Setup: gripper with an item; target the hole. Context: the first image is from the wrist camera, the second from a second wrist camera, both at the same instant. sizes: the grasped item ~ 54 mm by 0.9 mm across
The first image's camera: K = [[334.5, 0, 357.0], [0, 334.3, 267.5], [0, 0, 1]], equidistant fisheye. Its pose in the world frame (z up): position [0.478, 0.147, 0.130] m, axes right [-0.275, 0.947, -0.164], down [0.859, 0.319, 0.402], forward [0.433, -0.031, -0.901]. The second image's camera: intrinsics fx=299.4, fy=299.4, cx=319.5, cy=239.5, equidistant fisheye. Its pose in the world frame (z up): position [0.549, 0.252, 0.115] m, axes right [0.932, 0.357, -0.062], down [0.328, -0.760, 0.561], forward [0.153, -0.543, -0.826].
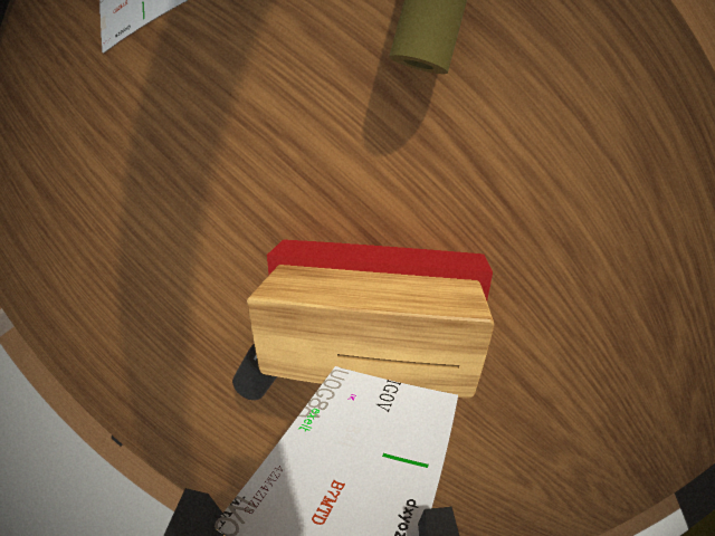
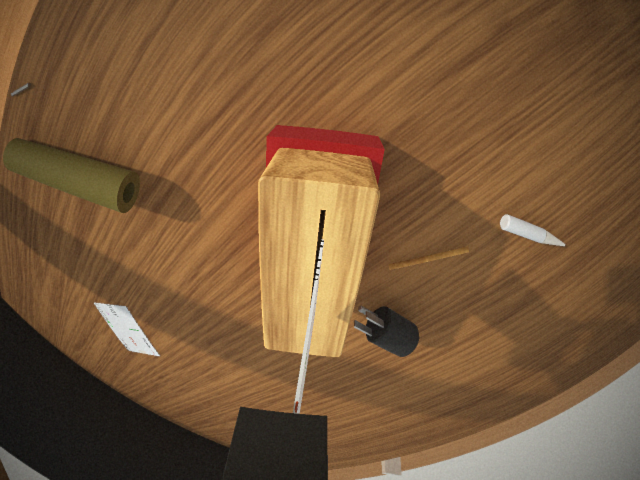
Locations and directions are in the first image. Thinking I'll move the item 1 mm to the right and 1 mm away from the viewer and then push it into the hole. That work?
Not yet. That move goes the wrong way. Tilt the item's back end 11.7° to the right and 2.4° away from the viewer, pivoting on its tip. Shift the item 1 mm to the right and 1 mm toward the viewer. Then push it straight in.
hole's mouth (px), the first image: (398, 362)
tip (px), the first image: (394, 381)
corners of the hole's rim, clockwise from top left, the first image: (338, 354), (458, 365), (458, 368), (338, 357)
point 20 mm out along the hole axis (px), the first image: (394, 393)
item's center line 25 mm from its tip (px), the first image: (375, 423)
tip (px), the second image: (317, 285)
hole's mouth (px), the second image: (316, 265)
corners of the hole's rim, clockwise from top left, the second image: (320, 210), (325, 211), (313, 308), (309, 307)
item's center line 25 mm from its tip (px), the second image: (308, 341)
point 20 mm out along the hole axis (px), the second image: (313, 298)
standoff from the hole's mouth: 12 mm
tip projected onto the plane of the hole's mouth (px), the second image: (319, 267)
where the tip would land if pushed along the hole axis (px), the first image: (396, 364)
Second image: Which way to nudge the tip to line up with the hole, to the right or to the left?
left
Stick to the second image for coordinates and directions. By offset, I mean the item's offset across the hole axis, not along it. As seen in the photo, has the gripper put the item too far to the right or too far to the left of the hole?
It has put it too far to the right.
